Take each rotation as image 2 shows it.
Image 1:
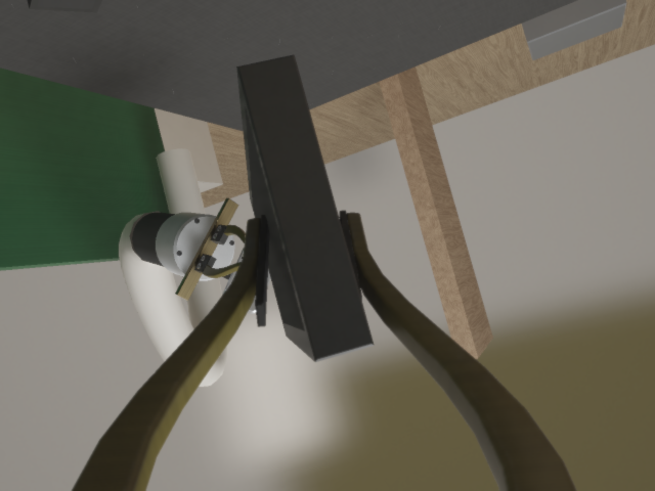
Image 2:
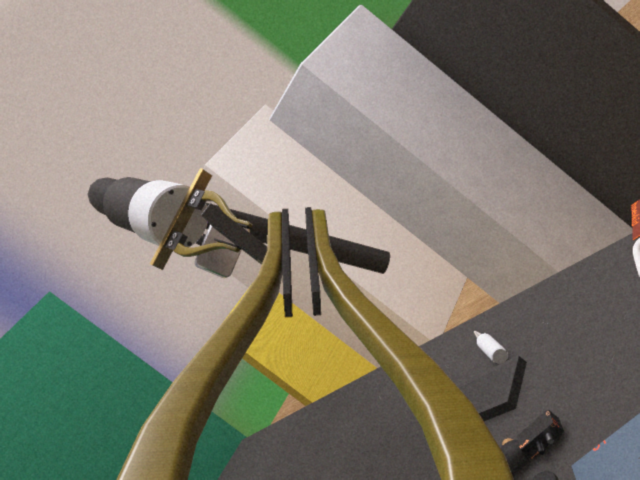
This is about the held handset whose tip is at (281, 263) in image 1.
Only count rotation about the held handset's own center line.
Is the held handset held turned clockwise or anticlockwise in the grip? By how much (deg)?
Clockwise, 11.6°

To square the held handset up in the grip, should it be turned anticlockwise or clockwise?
Anticlockwise
